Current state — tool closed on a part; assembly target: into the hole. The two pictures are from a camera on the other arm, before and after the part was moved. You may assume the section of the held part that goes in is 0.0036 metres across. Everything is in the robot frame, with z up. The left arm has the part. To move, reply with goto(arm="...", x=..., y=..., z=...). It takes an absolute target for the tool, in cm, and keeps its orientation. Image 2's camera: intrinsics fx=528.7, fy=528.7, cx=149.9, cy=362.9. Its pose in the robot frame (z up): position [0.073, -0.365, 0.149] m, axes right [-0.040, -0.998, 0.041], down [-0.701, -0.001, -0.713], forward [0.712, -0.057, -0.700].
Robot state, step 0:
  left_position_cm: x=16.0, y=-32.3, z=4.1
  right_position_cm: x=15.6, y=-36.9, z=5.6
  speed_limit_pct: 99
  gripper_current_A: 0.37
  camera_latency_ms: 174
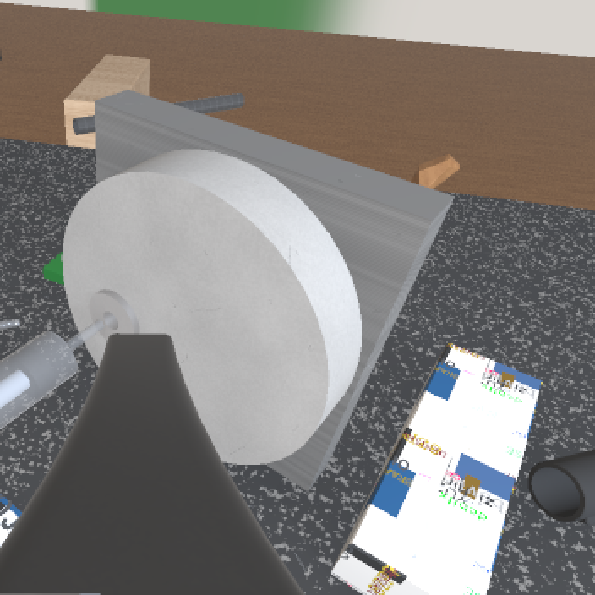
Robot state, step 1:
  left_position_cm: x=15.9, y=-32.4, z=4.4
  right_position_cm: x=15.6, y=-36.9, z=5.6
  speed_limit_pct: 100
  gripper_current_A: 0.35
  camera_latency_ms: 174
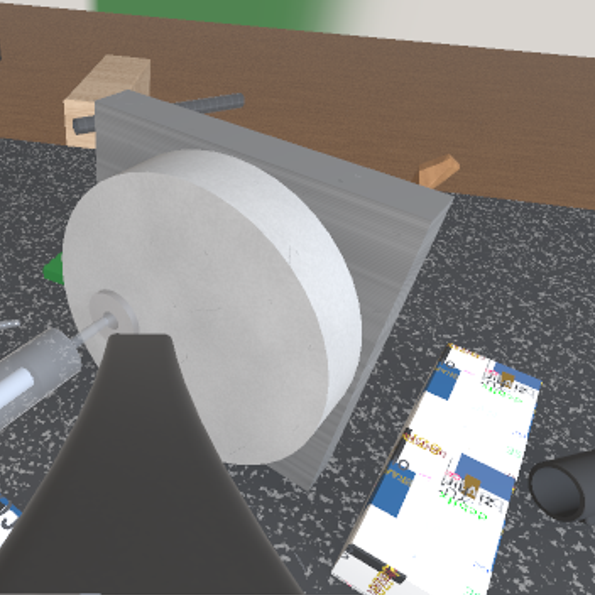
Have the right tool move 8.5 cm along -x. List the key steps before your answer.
Now at x=15.6, y=-36.9, z=5.6
Move by x=-8.5, y=0.0, z=0.0
x: 15.6 - 8.5 = 7.1
y: -36.9 + 0.0 = -36.9
z: 5.6 + 0.0 = 5.6
Final answer: goto(arm="right", x=7.1, y=-36.9, z=5.6)
